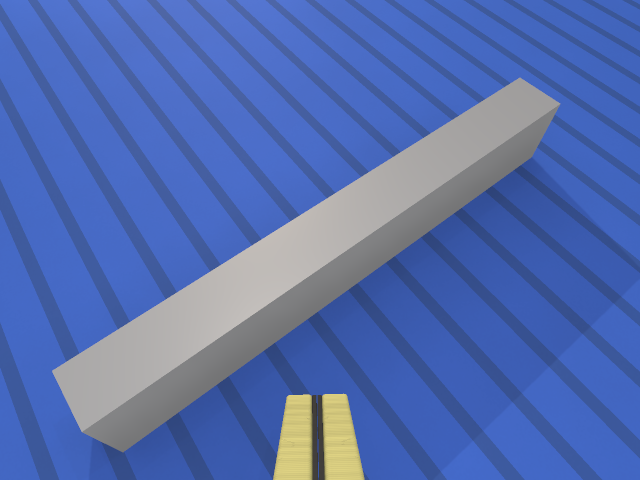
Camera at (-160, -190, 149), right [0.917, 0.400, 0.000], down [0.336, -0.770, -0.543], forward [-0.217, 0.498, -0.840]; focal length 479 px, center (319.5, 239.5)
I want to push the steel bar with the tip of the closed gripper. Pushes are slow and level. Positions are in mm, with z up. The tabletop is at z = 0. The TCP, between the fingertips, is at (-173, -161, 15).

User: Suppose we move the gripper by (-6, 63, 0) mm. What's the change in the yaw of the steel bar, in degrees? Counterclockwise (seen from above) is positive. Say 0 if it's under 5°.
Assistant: 0

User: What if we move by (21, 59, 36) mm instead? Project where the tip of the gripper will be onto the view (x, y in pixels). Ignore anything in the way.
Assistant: (481, 191)

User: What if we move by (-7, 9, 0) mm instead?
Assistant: (306, 368)

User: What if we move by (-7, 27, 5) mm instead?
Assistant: (331, 309)

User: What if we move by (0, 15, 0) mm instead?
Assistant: (337, 357)
